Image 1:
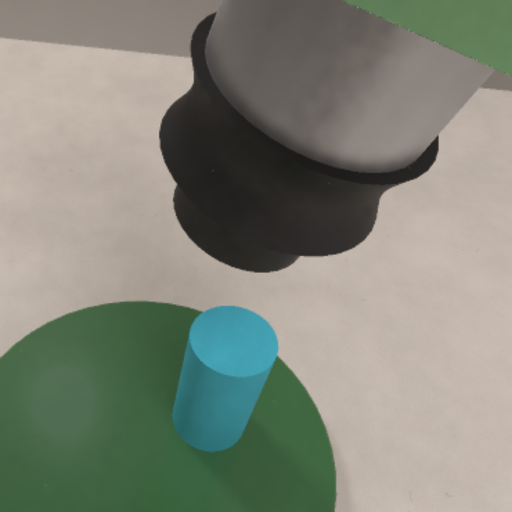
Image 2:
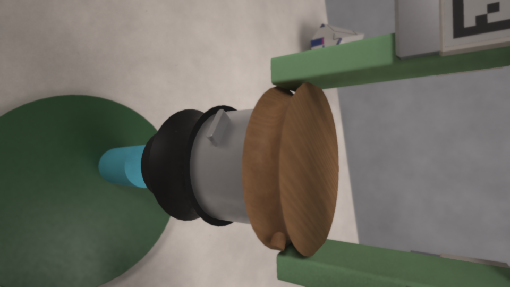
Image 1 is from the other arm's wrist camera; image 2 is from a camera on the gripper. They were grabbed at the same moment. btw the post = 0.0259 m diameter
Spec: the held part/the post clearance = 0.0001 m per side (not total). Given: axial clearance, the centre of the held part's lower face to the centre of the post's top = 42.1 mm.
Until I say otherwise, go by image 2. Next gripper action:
Swing the held part's tail end 13° toward the viewer, pivoting on its leading end. Move the held part 1.5 mm toward the bottom of the picture and 7.4 mm away from the viewer. Then guide it straight on.
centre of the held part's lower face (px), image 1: (240, 216)
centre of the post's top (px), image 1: (234, 339)
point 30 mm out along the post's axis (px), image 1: (257, 266)
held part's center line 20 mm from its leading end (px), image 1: (280, 149)
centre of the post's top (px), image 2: (146, 166)
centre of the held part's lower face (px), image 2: (170, 163)
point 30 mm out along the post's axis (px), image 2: (171, 166)
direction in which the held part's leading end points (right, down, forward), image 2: [-0.85, 0.02, 0.52]
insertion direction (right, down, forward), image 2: [-0.71, 0.05, 0.70]
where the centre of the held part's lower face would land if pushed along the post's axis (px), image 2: (134, 163)
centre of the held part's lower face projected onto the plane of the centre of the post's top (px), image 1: (210, 327)
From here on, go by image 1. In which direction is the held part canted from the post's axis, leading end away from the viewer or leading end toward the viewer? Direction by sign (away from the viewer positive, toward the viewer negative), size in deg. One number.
1
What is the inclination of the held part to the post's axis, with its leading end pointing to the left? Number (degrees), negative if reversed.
13
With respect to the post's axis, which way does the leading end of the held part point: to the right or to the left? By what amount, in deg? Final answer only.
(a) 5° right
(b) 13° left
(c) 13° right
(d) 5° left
b
